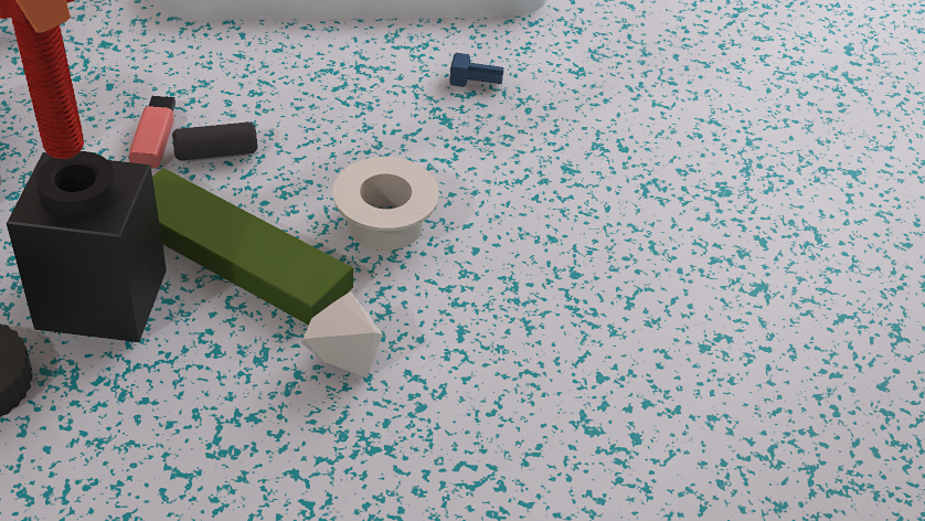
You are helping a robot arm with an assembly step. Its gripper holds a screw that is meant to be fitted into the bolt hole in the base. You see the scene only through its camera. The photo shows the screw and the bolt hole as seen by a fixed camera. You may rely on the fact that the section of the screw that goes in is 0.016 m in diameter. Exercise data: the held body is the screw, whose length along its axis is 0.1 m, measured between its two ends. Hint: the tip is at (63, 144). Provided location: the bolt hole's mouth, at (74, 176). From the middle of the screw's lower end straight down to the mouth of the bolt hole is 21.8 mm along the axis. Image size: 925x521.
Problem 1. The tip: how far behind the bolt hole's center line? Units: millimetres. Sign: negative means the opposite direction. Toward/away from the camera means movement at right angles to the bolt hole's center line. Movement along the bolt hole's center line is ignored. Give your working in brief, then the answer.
Tip at (63, 144), bolt hole at (74, 176)
Gap along the axis ≈ 21.8 mm
Pushed straight in, it lands at (72, 185)
Its miss has a component of 9.0 px toward the viewer
Scale that way ≈ 1.63 px/mm
Offset = 9.0 / 1.63 = 5.5 mm
Answer: -5.5
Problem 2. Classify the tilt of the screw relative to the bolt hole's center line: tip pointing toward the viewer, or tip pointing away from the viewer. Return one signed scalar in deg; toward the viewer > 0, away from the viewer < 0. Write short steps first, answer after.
Tip at (63, 144)
50 mm back along its center line: (44, 57)
If it were straight, that would be at (41, 39)
The difference has a component of 16.4 px toward the viewer
At about 1.64 px/mm, that's 16.4 / 1.64 = 10.0 mm
Its rear end leans asin(10.0 / 50) = 12° that way, so its tip points away from the viewer
Answer: -12
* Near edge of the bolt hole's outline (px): (77, 189)
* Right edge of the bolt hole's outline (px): (95, 172)
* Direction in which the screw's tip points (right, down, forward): [-0.10, 0.54, 0.83]
